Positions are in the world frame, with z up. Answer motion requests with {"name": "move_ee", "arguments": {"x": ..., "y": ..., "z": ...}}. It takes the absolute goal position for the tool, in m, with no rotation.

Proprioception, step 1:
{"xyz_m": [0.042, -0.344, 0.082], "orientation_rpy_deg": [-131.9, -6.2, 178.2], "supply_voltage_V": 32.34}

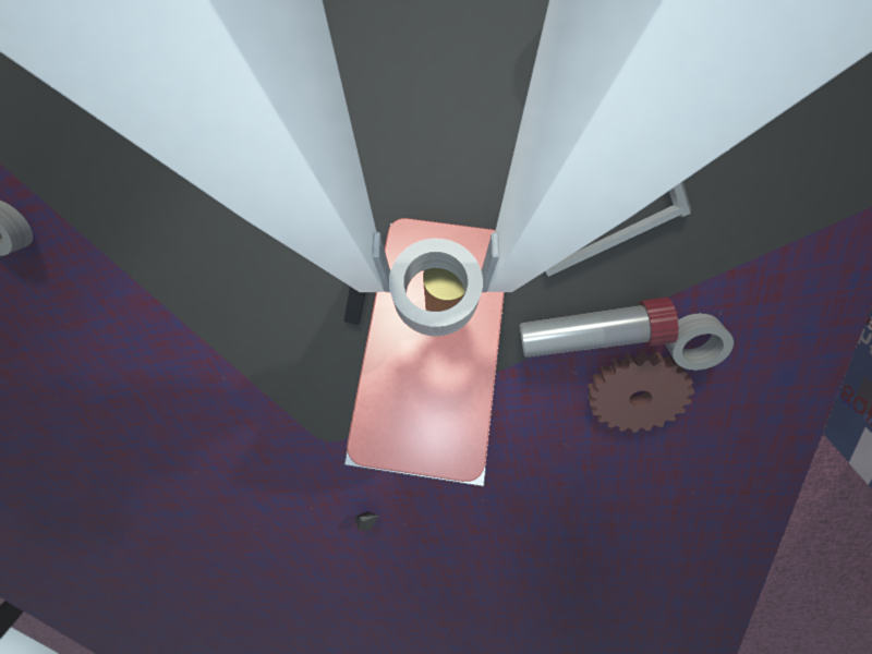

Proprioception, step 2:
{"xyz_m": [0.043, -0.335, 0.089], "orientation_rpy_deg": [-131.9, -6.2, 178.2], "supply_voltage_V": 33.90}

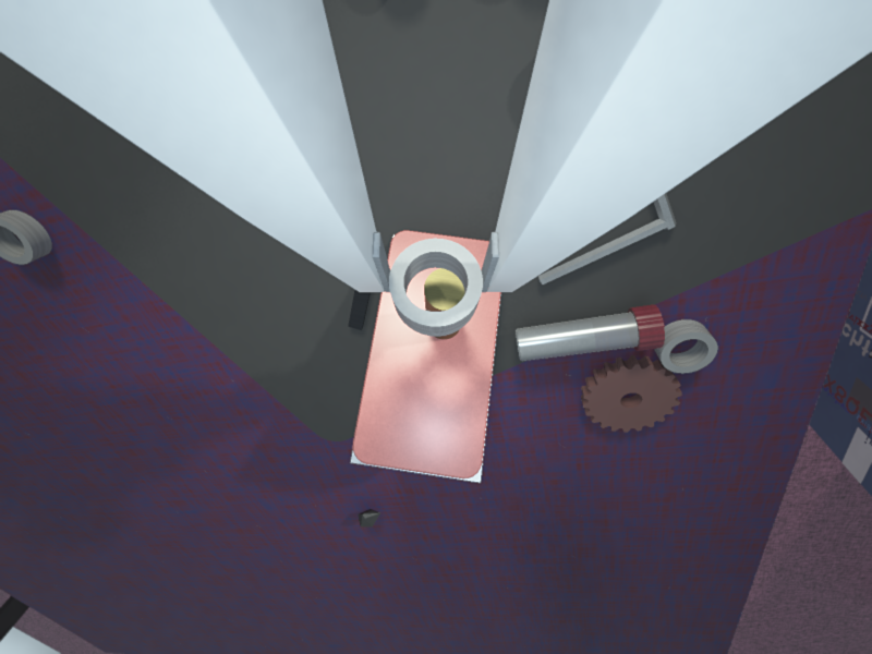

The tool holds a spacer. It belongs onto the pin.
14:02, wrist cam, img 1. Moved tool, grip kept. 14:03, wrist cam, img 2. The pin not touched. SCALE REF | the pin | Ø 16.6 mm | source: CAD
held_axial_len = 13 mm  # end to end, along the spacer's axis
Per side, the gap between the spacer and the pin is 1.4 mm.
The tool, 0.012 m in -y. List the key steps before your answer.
Now at [0.043, -0.335, 0.089]
Move by [0.000, -0.012, 0.000]
x: 0.043 + 0.000 = 0.043
y: -0.335 - 0.012 = -0.347
z: 0.089 + 0.000 = 0.089
Answer: {"name": "move_ee", "arguments": {"x": 0.043, "y": -0.347, "z": 0.089}}

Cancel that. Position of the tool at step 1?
[0.042, -0.344, 0.082]

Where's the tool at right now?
[0.043, -0.335, 0.089]

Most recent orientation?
[-131.9, -6.2, 178.2]
